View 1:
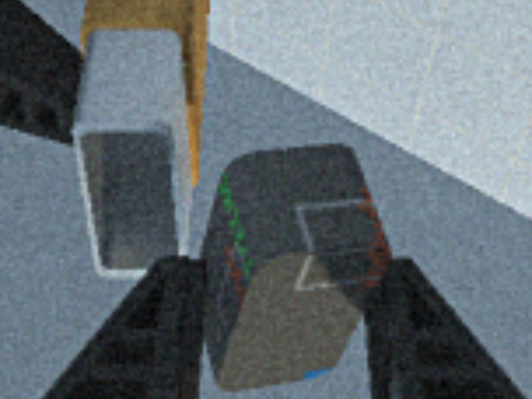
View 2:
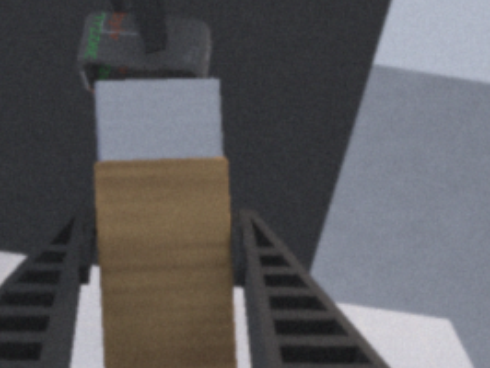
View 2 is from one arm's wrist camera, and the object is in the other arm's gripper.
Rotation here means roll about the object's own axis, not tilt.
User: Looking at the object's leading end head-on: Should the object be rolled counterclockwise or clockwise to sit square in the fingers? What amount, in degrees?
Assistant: 12 degrees clockwise
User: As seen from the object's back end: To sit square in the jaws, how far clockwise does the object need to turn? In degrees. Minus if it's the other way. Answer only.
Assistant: -12
